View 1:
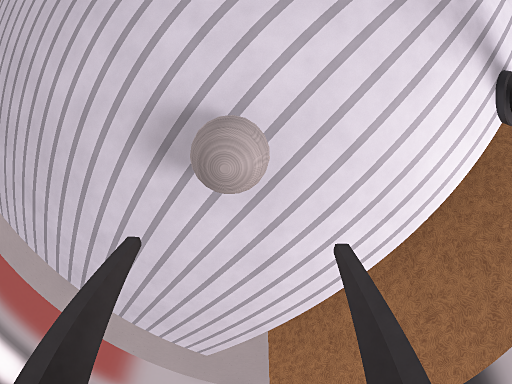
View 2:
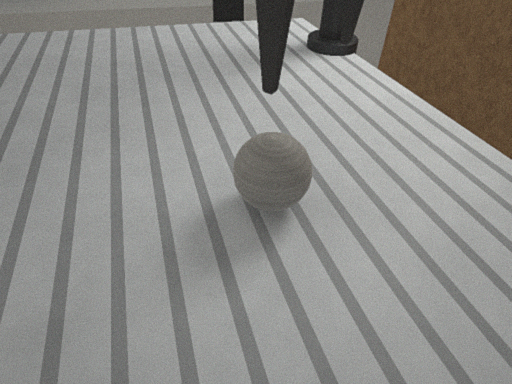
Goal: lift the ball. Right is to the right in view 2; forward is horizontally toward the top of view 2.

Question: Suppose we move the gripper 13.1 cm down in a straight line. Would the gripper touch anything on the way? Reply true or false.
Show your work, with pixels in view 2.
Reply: Path of the gripper's tip: (313, 64) to (293, 208)
Height above the table: 12.3 cm to -0.8 cm
After 12.3 cm, a finger hits the table at (321, 174).
Answer: true
